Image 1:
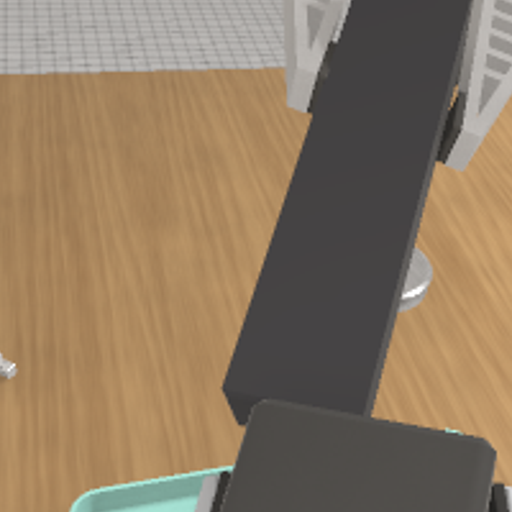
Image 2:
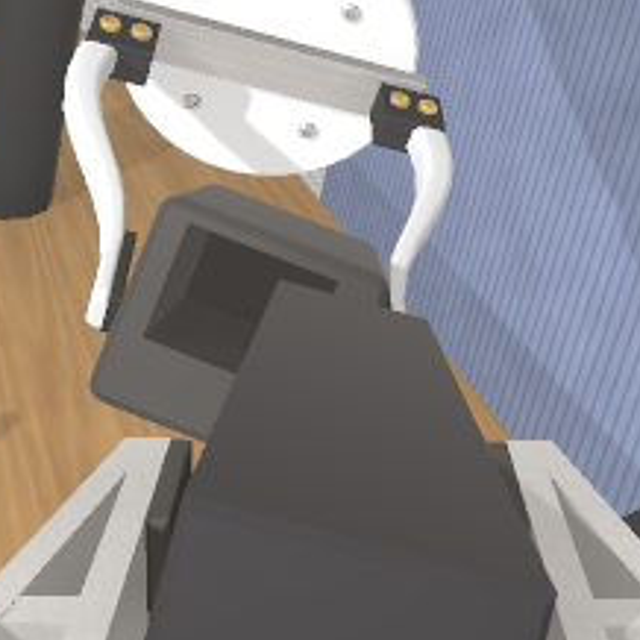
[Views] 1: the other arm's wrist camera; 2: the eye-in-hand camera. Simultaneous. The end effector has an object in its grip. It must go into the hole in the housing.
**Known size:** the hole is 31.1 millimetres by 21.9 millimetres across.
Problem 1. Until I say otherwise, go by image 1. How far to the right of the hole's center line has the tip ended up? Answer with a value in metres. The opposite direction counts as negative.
-0.0176
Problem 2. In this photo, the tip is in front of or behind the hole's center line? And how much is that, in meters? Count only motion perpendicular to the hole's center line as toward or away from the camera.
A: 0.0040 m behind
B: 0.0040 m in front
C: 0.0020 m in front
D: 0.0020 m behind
A
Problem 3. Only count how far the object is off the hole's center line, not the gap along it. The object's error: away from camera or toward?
Away from the camera.
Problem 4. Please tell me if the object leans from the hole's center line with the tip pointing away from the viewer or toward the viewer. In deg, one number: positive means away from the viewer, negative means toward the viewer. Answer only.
0
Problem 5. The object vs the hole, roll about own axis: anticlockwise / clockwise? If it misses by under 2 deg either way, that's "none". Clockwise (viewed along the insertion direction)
anticlockwise
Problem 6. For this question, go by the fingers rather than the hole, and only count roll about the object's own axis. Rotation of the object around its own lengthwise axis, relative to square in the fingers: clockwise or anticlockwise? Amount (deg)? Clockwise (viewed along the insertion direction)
14 deg clockwise
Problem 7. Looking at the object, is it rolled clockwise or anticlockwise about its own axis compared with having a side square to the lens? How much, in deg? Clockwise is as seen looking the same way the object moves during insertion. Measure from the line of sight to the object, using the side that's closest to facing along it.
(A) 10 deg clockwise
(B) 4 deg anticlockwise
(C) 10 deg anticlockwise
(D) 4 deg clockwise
A
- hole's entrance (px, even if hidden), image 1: [382, 443]
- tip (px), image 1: [294, 425]
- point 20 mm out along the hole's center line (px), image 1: [405, 351]
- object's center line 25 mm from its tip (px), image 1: [325, 315]
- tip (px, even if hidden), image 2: [340, 348]
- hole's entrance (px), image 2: [246, 311]
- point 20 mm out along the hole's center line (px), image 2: [234, 332]
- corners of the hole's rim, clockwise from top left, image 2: [188, 222], [349, 285], [304, 401], [142, 337]
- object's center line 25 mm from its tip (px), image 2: [339, 380]
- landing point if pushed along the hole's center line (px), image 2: [340, 347]
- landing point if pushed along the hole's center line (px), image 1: [293, 426]
